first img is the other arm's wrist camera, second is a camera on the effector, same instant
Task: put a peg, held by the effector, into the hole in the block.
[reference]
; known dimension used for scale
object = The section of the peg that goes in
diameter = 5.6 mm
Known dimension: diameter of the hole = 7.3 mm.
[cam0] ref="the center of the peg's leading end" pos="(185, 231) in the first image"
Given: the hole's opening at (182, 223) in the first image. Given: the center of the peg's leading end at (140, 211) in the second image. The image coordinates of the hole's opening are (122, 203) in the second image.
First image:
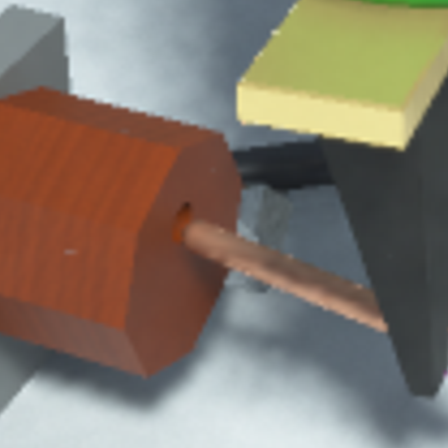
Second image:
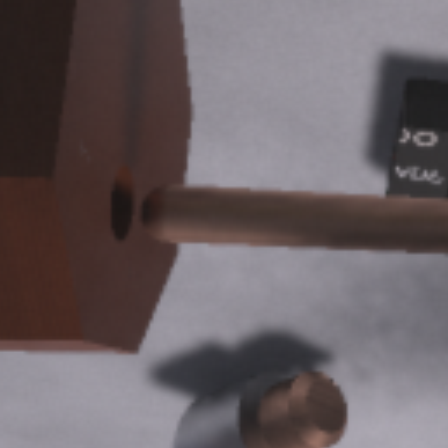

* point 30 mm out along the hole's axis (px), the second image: (439, 213)
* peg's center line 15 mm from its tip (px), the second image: (300, 219)

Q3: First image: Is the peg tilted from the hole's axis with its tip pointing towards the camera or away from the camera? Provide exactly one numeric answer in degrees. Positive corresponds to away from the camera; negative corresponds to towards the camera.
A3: 3

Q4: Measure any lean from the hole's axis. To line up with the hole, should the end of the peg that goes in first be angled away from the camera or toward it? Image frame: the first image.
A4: toward
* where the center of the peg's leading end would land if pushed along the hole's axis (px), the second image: (126, 211)

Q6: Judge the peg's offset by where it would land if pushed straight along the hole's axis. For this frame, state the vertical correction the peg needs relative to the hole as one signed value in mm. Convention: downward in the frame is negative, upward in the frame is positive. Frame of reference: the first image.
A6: +1 mm

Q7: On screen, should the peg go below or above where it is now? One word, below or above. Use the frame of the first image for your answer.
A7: above
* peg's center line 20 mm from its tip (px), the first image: (285, 272)
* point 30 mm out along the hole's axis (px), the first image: (343, 267)

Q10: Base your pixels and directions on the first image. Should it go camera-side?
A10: No.

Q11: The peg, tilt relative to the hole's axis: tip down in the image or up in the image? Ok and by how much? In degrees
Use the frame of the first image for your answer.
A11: up, 6 degrees

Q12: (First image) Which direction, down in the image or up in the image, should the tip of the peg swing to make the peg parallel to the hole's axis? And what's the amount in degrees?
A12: down, 6 degrees
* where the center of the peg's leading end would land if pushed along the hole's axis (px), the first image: (178, 229)
